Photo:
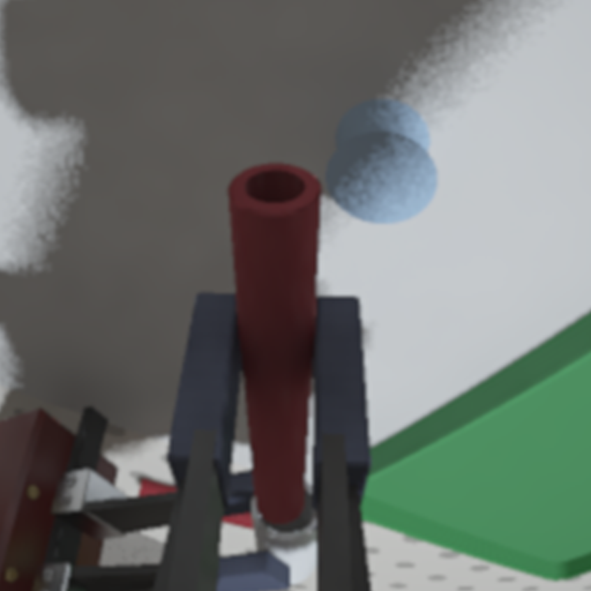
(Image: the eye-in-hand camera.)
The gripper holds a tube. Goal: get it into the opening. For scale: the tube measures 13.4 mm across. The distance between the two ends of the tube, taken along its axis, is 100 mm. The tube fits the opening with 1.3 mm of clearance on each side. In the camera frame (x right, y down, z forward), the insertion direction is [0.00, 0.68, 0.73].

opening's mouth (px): (287, 506)
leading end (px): (279, 502)
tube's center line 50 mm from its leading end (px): (277, 395)
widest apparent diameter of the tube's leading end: 49 px
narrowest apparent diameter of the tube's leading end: 43 px
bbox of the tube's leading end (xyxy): [255, 480, 304, 524]
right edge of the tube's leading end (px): (304, 501)
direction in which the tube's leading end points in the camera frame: [0.00, 0.68, 0.73]
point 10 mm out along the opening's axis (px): (287, 491)
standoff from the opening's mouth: 6 mm
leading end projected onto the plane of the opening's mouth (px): (280, 510)
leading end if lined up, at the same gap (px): (287, 498)
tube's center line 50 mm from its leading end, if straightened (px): (277, 395)

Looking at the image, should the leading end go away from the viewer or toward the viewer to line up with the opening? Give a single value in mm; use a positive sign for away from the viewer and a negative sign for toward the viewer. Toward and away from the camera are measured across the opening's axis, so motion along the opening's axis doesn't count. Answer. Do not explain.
1

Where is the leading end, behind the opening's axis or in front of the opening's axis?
in front

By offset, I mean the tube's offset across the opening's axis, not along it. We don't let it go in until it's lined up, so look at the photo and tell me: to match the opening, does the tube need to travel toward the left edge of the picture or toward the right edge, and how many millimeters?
Toward the right edge, 2 mm
